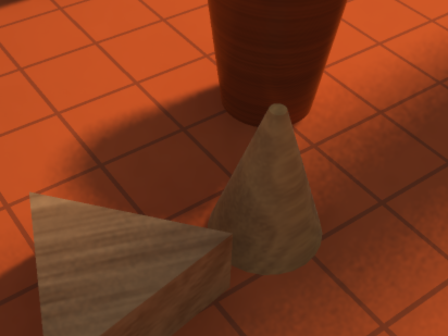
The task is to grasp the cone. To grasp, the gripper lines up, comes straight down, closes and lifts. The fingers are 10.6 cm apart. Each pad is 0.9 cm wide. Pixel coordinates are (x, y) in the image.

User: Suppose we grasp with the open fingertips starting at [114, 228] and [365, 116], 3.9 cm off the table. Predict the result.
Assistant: It's held firmly, and lifts cleanly.
